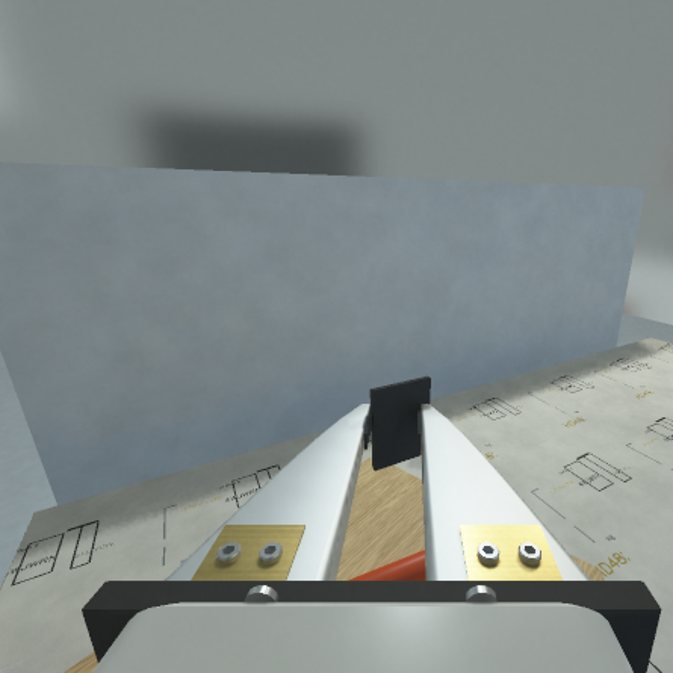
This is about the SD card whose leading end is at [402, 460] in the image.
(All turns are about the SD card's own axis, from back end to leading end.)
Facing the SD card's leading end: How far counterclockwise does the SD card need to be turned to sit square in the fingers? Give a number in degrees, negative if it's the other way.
+31
